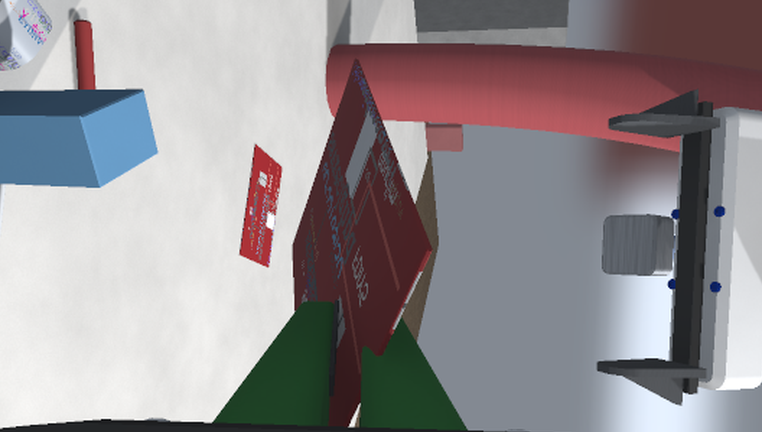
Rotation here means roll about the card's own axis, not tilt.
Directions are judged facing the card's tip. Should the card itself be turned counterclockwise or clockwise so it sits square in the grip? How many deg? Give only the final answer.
clockwise, 18°
